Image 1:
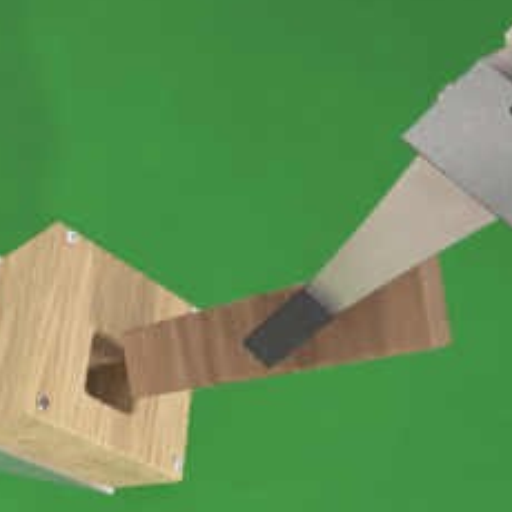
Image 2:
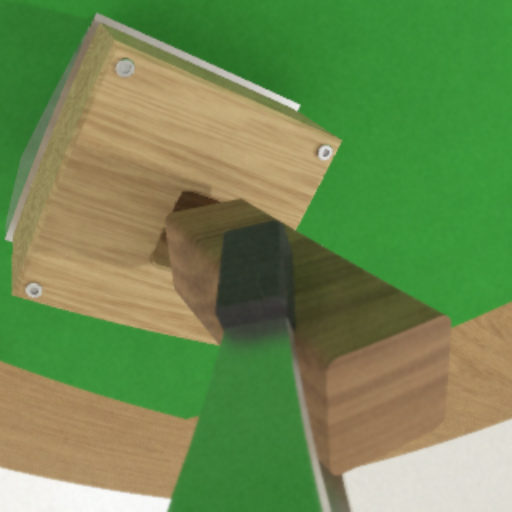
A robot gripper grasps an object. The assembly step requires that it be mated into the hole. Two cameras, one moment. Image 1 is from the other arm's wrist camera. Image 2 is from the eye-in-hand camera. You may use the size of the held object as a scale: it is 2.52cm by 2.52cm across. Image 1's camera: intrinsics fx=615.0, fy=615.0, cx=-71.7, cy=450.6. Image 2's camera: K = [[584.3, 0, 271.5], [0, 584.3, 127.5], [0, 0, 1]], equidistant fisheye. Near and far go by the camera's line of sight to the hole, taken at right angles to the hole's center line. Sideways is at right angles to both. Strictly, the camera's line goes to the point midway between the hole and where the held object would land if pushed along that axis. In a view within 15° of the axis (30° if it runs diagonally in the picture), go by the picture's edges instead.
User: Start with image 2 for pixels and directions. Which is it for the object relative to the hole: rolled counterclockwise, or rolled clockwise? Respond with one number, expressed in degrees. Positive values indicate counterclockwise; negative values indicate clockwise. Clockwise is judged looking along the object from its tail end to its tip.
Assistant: 29
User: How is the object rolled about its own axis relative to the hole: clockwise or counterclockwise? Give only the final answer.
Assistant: Counterclockwise
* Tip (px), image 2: [210, 246]
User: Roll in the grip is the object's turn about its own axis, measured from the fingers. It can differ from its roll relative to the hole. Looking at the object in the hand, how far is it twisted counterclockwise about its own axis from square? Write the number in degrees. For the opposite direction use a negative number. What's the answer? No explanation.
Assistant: -18
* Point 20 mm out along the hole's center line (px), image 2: [223, 271]
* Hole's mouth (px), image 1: [114, 373]
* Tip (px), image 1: [144, 362]
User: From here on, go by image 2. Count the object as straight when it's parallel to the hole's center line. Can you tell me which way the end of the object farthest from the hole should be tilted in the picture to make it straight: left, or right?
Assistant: Left
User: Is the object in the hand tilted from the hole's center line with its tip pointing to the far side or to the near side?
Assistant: Far side
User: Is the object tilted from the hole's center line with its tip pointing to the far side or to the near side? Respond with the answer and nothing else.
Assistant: Far side
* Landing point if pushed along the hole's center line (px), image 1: [120, 369]
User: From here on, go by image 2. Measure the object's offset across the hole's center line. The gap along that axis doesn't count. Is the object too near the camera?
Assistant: Yes
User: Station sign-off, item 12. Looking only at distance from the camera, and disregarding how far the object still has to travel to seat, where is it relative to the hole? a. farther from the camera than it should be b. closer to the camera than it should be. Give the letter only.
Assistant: b
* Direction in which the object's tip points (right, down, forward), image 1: [-0.64, 0.08, 0.76]
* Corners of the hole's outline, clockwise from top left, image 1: [95, 330], [141, 356], [133, 416], [85, 392]
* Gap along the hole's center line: 11.6 mm
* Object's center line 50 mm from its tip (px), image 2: [292, 316]
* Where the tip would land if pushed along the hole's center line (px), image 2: [199, 228]
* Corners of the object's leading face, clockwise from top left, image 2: [163, 214], [246, 197], [254, 275], [175, 295]
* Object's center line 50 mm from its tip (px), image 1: [289, 331]
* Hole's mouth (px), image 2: [203, 239]
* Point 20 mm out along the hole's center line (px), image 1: [156, 360]
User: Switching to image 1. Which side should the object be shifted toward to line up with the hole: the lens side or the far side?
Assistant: the lens side
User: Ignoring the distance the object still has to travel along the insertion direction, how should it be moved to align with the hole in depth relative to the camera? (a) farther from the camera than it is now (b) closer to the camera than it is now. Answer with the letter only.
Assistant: b
